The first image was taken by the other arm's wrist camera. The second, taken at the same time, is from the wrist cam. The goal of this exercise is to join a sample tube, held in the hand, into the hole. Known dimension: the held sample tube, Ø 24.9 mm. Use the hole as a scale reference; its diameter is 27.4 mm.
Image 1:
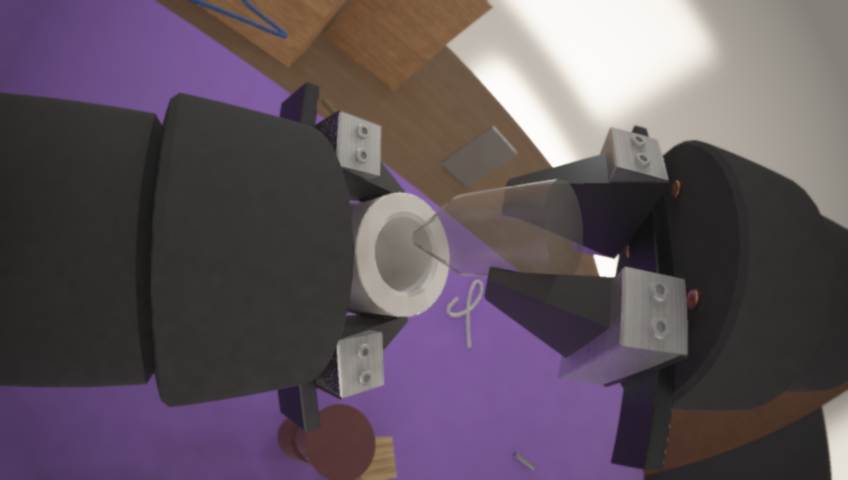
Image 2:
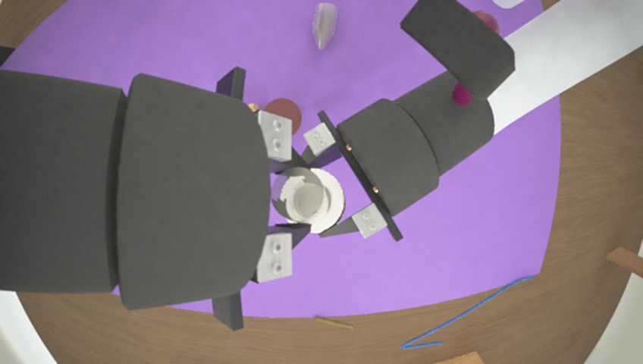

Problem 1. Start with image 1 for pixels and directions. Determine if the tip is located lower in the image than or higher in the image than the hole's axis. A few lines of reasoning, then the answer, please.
Tip at (418, 238), hole at (408, 254)
Gap along the axis ≈ 2.7 mm
Pushed straight in, it lands at (413, 238)
Its miss has a component of 14.5 px up in the image
Scale that way ≈ 2.8 px/mm
Offset = 14.5 / 2.8 = 5.2 mm
Answer: Higher
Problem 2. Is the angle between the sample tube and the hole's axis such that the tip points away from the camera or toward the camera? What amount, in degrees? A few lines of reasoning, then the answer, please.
Tip at (418, 238)
50 mm back along its center line: (549, 229)
If it were straight, that would be at (551, 219)
The difference has a component of 3.1 px toward the camera
At about 1.46 px/mm, that's 3.1 / 1.46 = 2.1 mm
Its rear end leans asin(2.1 / 50) = 2° that way, so its tip points away from the camera
Answer: Away, 2°
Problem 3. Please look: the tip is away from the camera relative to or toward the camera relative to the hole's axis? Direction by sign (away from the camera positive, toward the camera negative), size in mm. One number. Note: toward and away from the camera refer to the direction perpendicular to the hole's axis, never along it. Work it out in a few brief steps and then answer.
Tip at (418, 238), hole at (408, 254)
Gap along the axis ≈ 2.7 mm
Pushed straight in, it lands at (413, 238)
Its miss has a component of 6.7 px away from the camera
Scale that way ≈ 2.06 px/mm
Offset = 6.7 / 2.06 = 3.3 mm
Answer: 3.3
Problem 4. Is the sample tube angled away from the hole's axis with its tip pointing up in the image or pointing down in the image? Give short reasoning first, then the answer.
Tip at (418, 238)
50 mm back along its center line: (549, 229)
If it were straight, that would be at (551, 219)
The difference has a component of 10.3 px down in the image
At about 3.89 px/mm, that's 10.3 / 3.89 = 2.6 mm
Its rear end leans asin(2.6 / 50) = 3° that way, so its tip points up in the image
Answer: Up
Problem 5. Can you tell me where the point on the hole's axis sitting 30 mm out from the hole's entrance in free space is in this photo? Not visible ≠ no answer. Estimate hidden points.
(477, 247)
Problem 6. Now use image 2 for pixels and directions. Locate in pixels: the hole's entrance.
(311, 199)
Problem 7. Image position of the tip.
(311, 208)
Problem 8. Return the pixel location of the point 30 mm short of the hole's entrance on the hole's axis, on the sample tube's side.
(304, 194)
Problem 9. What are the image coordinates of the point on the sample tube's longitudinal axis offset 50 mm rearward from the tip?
(298, 195)
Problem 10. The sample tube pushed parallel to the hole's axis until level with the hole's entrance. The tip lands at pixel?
(312, 208)
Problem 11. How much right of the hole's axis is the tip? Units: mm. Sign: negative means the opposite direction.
0.5
